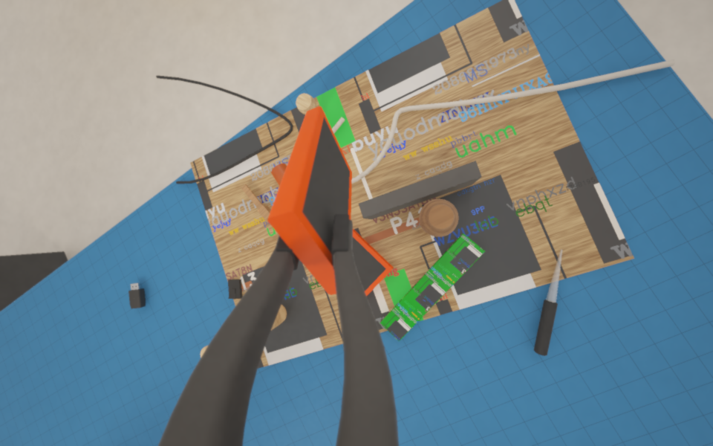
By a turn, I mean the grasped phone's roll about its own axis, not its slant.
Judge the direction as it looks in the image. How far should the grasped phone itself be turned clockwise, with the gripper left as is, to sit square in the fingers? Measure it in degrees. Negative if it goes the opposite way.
21
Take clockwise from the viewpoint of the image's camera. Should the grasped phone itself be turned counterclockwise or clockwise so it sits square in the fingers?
Clockwise
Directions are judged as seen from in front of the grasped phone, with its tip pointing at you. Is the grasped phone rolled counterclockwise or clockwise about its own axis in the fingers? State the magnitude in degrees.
Clockwise, 21 degrees
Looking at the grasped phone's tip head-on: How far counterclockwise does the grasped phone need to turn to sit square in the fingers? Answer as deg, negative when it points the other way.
21
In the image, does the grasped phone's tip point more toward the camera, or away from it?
Away
